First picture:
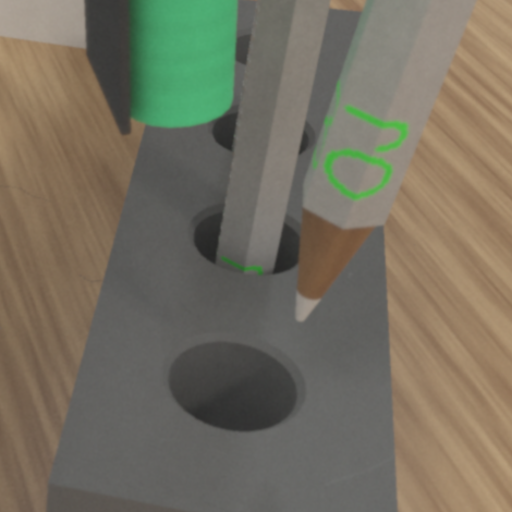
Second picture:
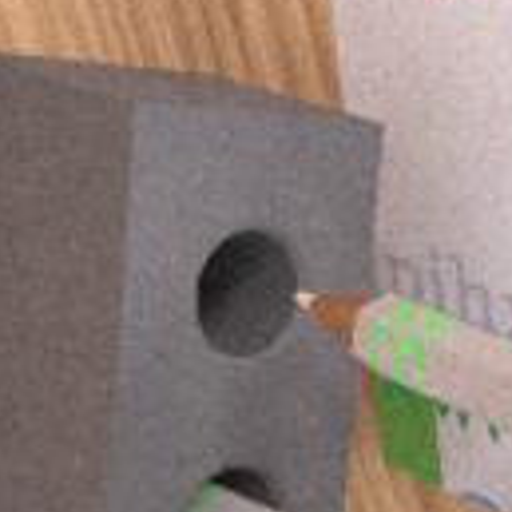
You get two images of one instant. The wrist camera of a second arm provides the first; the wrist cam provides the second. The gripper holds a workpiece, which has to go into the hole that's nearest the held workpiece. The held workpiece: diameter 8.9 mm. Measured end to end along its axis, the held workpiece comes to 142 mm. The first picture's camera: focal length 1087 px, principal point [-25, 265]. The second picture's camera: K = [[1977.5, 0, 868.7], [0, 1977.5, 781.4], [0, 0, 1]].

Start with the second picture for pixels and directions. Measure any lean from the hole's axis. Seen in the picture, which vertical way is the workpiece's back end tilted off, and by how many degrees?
Down, 2°
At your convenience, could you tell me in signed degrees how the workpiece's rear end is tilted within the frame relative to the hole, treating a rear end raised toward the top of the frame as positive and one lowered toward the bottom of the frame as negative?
-2°
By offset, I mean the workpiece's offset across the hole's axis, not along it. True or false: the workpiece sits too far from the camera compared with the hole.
False
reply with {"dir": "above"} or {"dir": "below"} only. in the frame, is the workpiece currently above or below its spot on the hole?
{"dir": "above"}
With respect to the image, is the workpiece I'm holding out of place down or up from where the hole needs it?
up
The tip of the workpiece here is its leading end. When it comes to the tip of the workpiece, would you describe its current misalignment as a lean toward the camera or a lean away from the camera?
Away
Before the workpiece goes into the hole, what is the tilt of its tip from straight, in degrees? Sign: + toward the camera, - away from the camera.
-5°
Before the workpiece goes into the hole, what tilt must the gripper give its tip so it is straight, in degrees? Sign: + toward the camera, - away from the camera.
+5°
